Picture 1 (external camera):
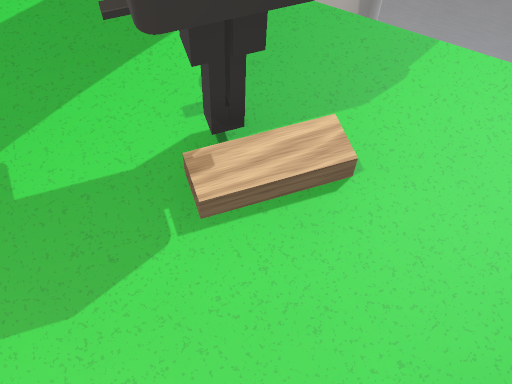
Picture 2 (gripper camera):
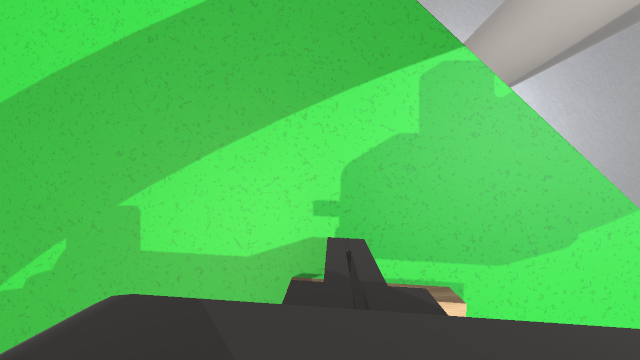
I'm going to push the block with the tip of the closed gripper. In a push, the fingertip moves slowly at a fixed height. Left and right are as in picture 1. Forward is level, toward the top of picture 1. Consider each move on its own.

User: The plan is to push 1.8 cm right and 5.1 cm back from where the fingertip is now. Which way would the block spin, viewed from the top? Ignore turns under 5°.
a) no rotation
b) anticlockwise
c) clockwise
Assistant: b

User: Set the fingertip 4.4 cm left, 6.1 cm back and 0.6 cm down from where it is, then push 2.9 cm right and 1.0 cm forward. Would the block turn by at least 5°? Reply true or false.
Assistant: false

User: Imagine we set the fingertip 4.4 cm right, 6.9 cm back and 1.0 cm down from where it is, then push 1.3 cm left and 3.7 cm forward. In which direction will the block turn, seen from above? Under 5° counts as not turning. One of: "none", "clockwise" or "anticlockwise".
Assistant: none

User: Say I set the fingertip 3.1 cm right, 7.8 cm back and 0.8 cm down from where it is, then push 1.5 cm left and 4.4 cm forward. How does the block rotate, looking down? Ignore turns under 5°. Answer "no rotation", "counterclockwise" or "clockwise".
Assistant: clockwise

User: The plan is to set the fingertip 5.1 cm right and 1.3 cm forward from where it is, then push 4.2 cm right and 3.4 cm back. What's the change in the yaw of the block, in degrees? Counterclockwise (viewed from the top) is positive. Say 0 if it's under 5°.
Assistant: -27

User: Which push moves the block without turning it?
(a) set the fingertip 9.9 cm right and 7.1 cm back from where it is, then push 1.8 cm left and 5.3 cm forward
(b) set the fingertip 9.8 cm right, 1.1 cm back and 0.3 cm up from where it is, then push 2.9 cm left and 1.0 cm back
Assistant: (b)

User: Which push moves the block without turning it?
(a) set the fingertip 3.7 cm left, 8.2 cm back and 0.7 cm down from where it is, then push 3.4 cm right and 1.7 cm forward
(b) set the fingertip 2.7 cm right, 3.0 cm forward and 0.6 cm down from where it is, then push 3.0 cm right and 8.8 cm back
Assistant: (a)

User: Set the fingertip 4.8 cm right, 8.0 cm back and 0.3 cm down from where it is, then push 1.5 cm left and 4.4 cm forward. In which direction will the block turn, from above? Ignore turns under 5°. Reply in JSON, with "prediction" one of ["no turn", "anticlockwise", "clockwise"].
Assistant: {"prediction": "no turn"}

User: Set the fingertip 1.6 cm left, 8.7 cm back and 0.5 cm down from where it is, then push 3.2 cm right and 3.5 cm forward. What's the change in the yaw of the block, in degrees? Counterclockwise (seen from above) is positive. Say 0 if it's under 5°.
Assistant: -17

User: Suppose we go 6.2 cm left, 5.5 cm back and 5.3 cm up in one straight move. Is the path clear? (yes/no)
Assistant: yes
